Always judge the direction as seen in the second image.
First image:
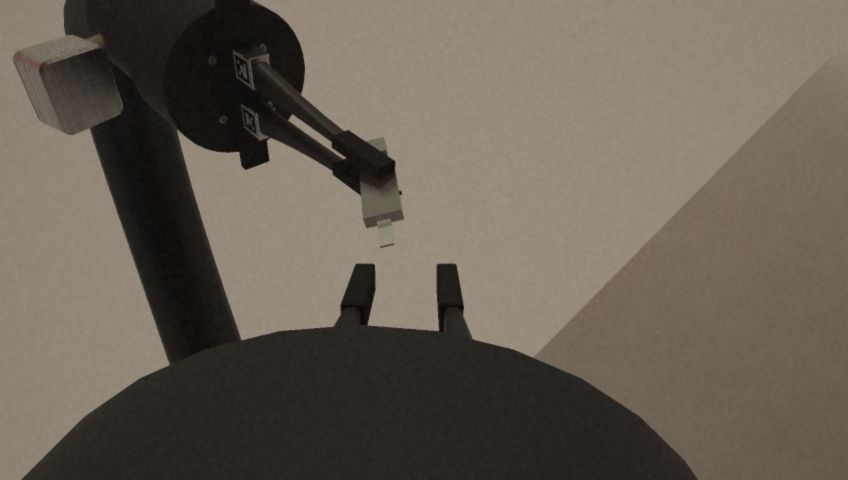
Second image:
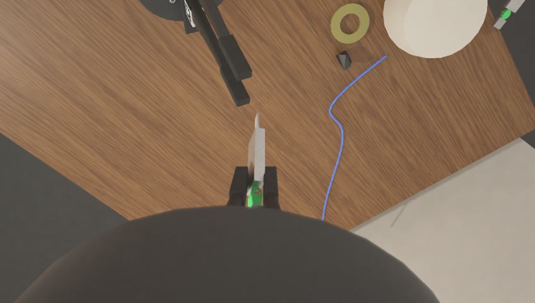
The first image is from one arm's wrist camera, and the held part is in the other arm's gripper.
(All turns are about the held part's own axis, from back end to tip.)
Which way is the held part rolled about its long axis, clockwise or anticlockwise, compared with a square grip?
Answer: clockwise

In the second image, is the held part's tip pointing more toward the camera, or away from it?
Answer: away
